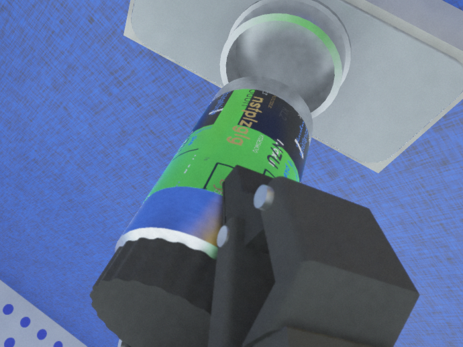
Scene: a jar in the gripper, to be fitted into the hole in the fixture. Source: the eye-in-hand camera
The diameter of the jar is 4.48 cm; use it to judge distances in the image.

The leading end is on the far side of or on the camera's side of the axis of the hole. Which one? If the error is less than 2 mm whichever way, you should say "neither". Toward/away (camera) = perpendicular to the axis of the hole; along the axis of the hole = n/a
Far side

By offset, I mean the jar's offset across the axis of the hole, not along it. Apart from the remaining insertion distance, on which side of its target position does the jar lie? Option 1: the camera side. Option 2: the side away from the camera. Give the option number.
2

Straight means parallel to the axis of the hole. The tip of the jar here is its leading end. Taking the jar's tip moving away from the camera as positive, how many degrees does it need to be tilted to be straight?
-1.8°

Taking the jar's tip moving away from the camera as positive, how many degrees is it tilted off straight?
1.8°

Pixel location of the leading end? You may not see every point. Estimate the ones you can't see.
(260, 121)

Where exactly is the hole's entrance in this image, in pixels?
(277, 74)

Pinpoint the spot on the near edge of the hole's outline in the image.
(299, 25)

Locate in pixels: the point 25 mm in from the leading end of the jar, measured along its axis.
(244, 156)

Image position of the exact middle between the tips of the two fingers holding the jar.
(214, 234)

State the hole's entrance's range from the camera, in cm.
16.3 cm

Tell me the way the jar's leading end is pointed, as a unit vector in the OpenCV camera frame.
[0.36, -0.59, 0.72]

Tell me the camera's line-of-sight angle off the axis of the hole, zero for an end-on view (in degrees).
30.0

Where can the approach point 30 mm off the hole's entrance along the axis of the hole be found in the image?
(259, 112)

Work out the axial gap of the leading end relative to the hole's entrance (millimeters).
12.0

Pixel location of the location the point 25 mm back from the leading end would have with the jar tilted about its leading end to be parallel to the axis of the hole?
(243, 157)

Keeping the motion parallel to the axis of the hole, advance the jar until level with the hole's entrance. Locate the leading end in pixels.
(266, 106)
